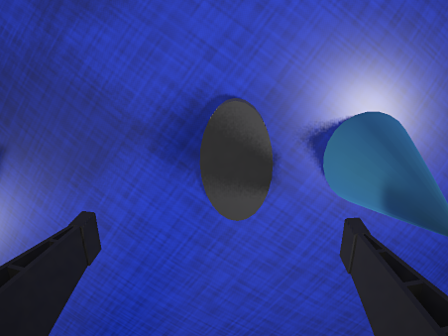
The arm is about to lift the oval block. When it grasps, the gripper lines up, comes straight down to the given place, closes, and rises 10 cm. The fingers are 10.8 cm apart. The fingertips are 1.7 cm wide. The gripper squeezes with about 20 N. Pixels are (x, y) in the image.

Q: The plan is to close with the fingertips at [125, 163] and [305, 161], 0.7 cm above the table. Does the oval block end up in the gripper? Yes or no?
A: Yes
